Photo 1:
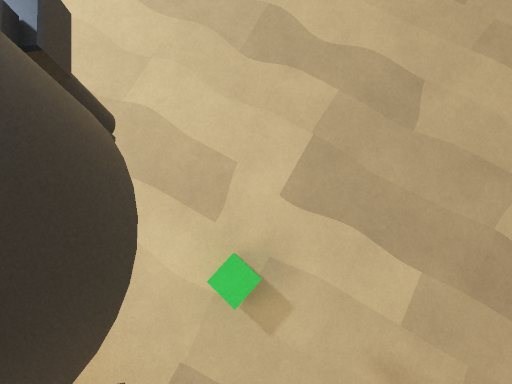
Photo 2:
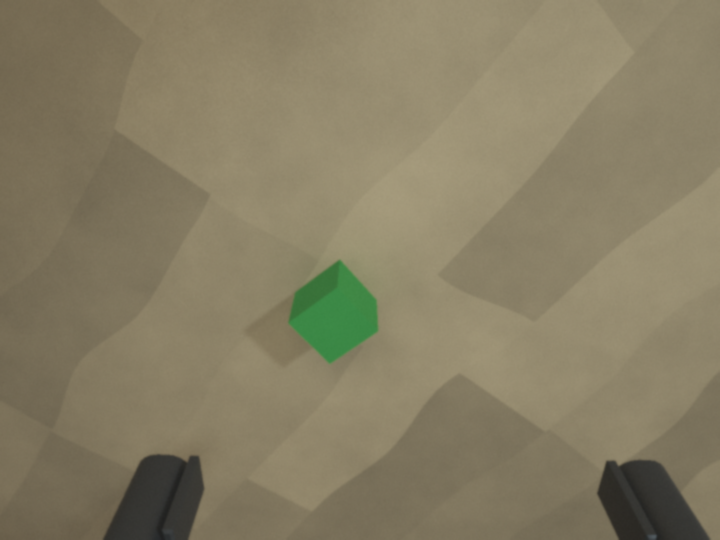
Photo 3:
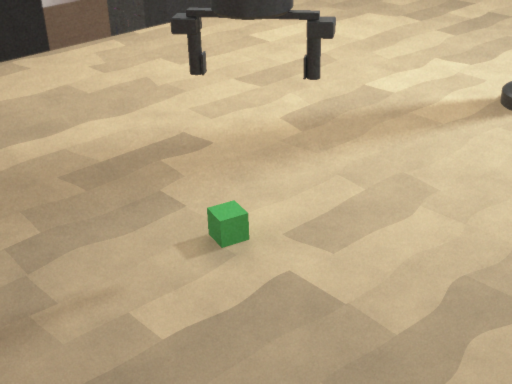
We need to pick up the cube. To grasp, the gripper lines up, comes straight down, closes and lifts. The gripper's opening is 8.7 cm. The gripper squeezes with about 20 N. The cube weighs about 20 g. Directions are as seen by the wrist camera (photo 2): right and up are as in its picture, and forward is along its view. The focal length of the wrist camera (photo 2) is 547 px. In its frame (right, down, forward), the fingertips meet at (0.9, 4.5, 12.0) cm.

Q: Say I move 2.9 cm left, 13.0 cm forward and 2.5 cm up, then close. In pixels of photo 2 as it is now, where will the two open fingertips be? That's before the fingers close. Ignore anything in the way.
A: (220, 312) and (411, 314)

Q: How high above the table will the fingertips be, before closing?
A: 1.7 cm

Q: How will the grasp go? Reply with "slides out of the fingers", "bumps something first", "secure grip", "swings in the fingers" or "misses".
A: secure grip
